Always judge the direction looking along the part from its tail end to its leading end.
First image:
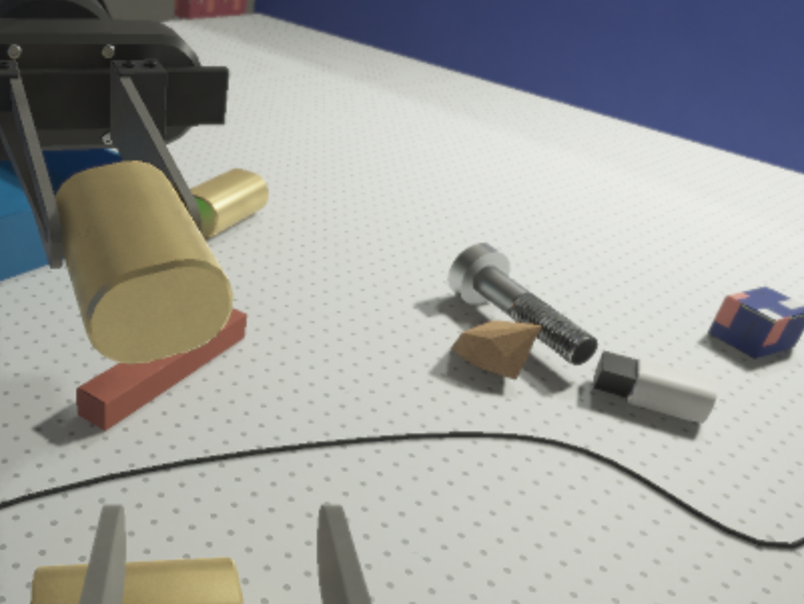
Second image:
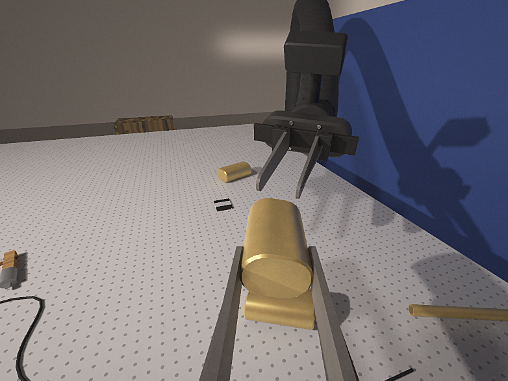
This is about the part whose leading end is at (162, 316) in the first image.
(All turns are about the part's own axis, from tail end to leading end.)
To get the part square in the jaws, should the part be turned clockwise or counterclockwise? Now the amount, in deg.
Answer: 10.4 degrees counterclockwise

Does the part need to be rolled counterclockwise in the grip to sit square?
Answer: Yes
